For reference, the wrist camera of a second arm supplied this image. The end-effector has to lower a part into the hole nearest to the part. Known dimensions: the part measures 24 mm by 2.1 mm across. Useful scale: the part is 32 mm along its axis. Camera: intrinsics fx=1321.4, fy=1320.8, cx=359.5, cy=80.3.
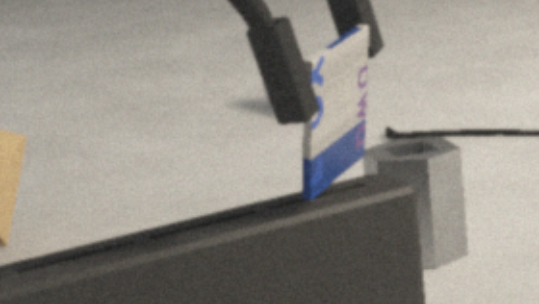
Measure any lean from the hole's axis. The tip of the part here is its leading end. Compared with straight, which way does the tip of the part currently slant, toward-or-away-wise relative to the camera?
Away from the camera
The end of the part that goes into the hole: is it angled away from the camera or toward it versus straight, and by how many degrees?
Away from the camera, 13.7°
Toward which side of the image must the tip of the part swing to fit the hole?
Right
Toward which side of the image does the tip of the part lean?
Left
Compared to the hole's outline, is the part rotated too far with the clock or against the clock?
against
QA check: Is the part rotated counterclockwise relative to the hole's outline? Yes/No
Yes
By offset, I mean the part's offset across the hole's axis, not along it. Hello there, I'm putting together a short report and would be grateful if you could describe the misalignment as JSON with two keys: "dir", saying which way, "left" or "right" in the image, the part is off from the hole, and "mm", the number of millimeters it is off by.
{"dir": "right", "mm": 4.1}
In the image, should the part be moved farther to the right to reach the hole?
No
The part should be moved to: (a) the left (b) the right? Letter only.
a
